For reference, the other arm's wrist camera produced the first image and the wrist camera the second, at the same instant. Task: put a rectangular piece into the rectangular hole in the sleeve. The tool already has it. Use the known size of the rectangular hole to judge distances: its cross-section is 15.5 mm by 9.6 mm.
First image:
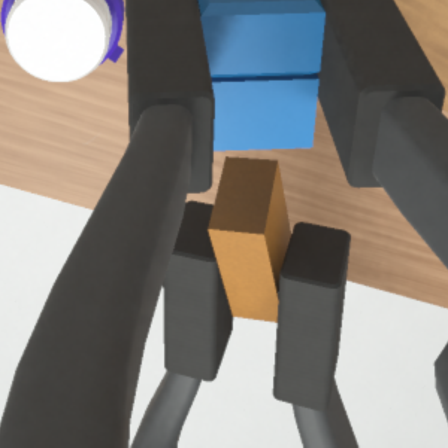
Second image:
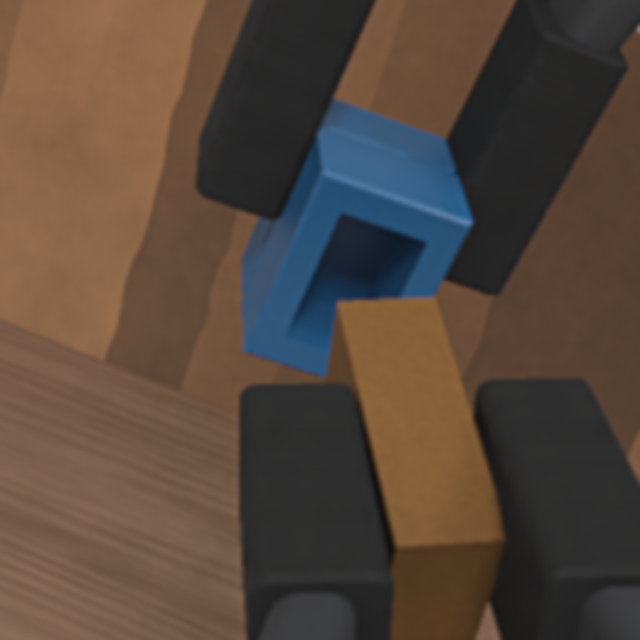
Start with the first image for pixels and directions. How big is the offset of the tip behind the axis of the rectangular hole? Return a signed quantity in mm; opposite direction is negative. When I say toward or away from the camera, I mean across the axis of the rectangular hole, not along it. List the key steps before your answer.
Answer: The first image: tip at (243, 193), rectangular hole at (245, 108)
The second image: tip at (375, 356), rectangular hole at (354, 290)
Let g be the gap along the axis, d the offset away from the first image's camera, and s the offset to the right in the first image
s ≈ 0.5 mm
In the first image it looks 14.1 mm out along the axis: 0.83 g - 0.56 d = 14.1
In the second image it looks 6.5 mm out along the axis: 0.47 g + 0.82 d + 0.33 s = 6.5
Solving: g = 16.0 mm, d = -1.5 mm
Answer: -1.5
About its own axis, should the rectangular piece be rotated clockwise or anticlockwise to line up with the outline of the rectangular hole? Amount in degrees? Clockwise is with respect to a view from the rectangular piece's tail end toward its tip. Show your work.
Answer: Across its tip, its midline runs from (217, 191) to (271, 196)
Matched to the rectangular hole, that would run from (216, 198) to (271, 188)
So it's rolled about 18° anticlockwise
Answer: 18° clockwise
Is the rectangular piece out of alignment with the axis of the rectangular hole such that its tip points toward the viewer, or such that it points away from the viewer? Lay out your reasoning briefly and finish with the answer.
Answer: Tip at (243, 193)
20 mm back along its center line: (259, 260)
If it were straight, that would be at (239, 281)
The difference has a component of 19.4 px away from the viewer
At about 4.08 px/mm, that's 19.4 / 4.08 = 4.8 mm
Its tail end leans asin(4.8 / 20) = 14° that way, so its tip points toward the viewer
Answer: Toward
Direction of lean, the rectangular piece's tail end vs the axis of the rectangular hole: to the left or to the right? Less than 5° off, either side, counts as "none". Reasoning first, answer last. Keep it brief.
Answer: Tip at (243, 193)
20 mm back along its center line: (259, 260)
If it were straight, that would be at (239, 281)
The difference has a component of 19.0 px to the right
At about 5.67 px/mm, that's 19.0 / 5.67 = 3.4 mm
Its tail end leans asin(3.4 / 20) = 10° that way, so its tip points to the left
Answer: Right
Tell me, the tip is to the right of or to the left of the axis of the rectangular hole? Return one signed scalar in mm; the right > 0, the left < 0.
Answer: +0.5
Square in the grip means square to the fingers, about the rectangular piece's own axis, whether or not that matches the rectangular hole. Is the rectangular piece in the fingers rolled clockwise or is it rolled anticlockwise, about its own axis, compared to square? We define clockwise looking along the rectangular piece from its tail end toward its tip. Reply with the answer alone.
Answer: Clockwise
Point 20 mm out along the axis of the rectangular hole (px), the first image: (240, 205)
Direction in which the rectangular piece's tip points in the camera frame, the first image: [-0.22, -0.73, -0.65]
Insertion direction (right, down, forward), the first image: [-0.02, -0.87, -0.48]
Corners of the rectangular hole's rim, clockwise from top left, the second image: (341, 212), (427, 242), (366, 364), (284, 337)
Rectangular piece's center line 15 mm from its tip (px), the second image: (406, 478)
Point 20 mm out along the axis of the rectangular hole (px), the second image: (370, 391)
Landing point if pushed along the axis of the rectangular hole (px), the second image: (362, 278)
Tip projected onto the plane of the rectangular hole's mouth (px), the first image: (247, 113)
